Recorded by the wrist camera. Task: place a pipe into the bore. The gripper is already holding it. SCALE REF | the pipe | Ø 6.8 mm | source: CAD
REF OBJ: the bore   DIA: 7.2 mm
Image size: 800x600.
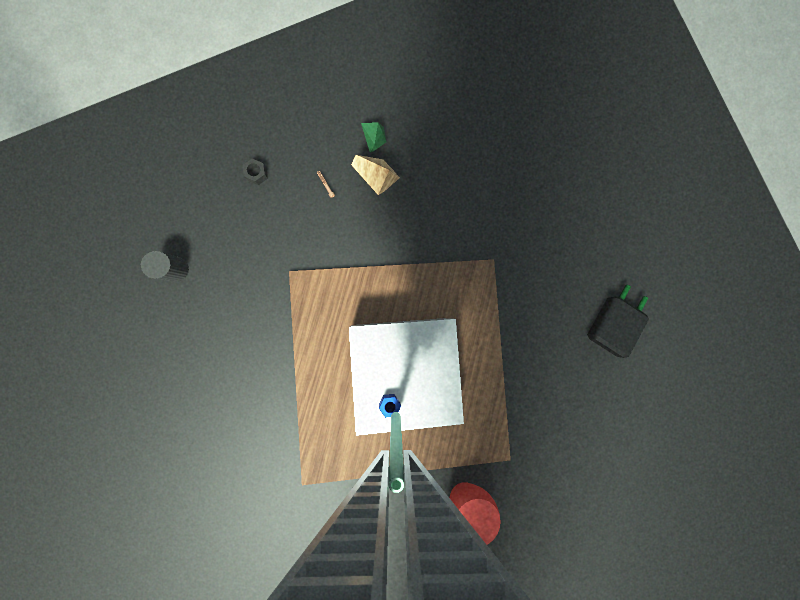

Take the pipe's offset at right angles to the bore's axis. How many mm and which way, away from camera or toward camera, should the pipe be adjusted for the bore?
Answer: 7.1 mm toward the camera.

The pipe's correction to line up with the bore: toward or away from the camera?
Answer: Toward

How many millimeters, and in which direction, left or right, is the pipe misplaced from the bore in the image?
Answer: 2.4 mm, right

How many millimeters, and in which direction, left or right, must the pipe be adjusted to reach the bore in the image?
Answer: 2.4 mm, left

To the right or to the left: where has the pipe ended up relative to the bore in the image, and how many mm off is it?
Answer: To the right, 2.4 mm

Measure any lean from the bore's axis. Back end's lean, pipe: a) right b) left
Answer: b

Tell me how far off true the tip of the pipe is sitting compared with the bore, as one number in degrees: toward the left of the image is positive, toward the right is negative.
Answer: -5°

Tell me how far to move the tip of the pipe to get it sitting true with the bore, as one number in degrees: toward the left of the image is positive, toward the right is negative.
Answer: 5°
